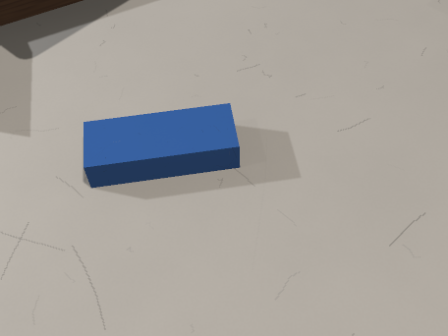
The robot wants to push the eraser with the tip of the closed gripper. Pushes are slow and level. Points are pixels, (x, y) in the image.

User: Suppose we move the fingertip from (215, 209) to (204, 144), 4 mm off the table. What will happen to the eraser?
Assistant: It slides, and turns counterclockwise by about 40° (seen from above).
